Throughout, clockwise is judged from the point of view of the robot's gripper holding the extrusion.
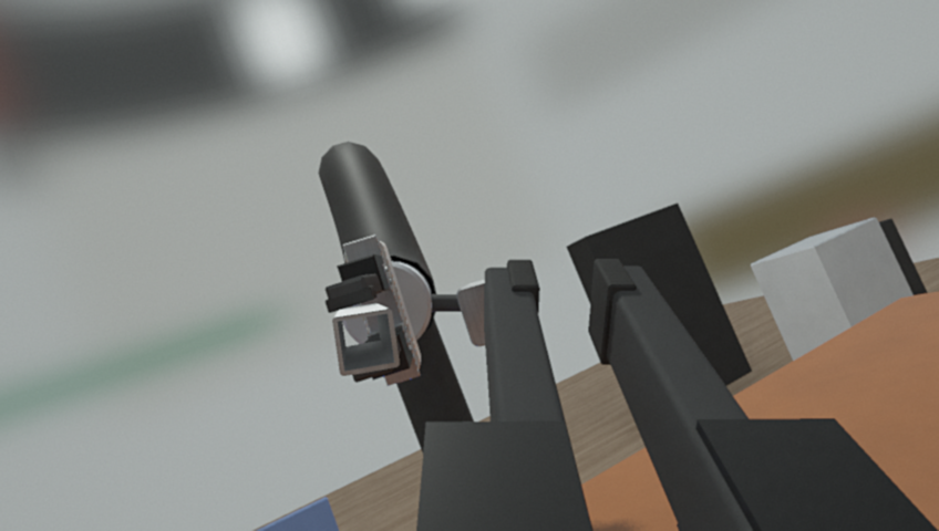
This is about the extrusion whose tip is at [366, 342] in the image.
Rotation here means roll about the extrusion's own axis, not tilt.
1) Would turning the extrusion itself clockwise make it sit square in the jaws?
Yes

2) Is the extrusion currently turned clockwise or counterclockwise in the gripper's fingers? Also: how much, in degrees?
9° counterclockwise

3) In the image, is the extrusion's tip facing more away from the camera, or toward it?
Toward
